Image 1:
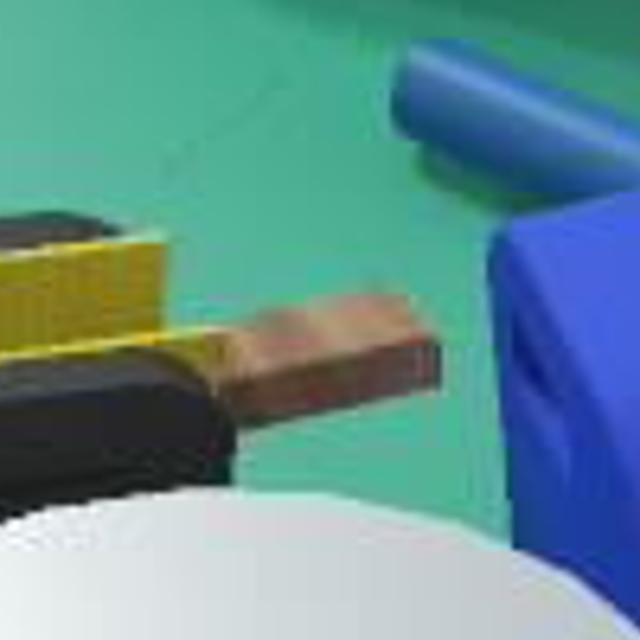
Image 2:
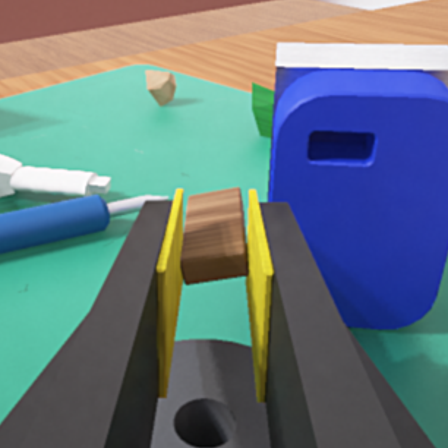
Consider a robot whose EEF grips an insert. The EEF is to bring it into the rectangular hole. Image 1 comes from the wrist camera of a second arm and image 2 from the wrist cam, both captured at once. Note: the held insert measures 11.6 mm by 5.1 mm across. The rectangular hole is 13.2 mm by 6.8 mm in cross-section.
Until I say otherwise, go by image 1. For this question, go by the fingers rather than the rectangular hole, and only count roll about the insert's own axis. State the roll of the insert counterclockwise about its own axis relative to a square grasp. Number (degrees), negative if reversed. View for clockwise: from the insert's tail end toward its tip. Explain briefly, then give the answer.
Across its tip, its midline runs from (416, 310) to (419, 356)
Square in the fingers, that would run from (418, 312) to (417, 353)
So it's rolled about 12° counterclockwise
=> 12
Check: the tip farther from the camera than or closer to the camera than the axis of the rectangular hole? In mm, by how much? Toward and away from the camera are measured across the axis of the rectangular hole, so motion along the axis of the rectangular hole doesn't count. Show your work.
Image 1: tip at (417, 333), rectangular hole at (539, 395)
Image 2: tip at (215, 201), rectangular hole at (340, 148)
Let g be the gap along the axis, d the offset away from image 1's camera, and s the offset downward in image 1
s ≈ -7.1 mm
In image 1 it looks 8.6 mm out along the axis: 0.98 g + 0.19 d = 8.6
In image 2 it looks -27.9 mm across the axis (right is positive): -0.92 d + 0.4 s = -27.9
Solving: g = 3.5 mm, d = 27.2 mm
=> 27.2 mm farther
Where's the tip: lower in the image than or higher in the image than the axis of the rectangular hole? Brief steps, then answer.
Tip at (417, 333), rectangular hole at (539, 395)
Gap along the axis ≈ 3.4 mm
Pushed straight in, it lands at (457, 323)
Its miss has a component of 88.9 px up in the image
Scale that way ≈ 12.58 px/mm
Offset = 88.9 / 12.58 = 7.1 mm
=> higher
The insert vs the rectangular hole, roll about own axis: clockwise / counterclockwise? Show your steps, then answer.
Across its tip, its midline runs from (416, 310) to (419, 356)
Matched to the rectangular hole, that would run from (418, 312) to (417, 353)
So it's rolled about 12° counterclockwise
=> counterclockwise
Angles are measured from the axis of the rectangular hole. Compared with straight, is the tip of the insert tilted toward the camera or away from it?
The tip is tilted 8° away from the camera.
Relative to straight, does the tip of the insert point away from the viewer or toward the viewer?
away
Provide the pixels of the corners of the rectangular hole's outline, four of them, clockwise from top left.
(510, 308), (564, 414), (569, 483), (516, 376)
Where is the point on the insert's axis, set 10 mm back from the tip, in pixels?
(304, 358)
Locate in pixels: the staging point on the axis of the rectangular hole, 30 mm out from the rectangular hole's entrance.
(149, 493)
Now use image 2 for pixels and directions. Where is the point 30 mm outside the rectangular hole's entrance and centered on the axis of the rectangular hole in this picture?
(354, 220)
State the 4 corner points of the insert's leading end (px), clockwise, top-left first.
(190, 196), (238, 187), (241, 205), (194, 214)
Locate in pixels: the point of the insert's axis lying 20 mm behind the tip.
(215, 241)
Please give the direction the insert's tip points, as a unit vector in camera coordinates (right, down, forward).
[0.08, -0.41, 0.91]
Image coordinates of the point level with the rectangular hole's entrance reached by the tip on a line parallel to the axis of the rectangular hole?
(217, 194)
